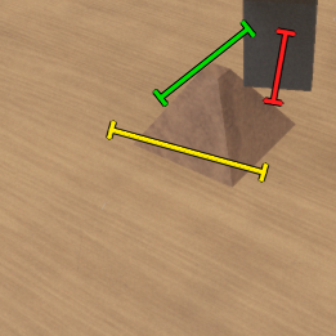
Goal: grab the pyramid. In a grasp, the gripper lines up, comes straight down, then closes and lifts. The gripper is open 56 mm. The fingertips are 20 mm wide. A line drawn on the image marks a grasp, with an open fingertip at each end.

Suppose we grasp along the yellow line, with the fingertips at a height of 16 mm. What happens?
The fingers miss it, and close on air.
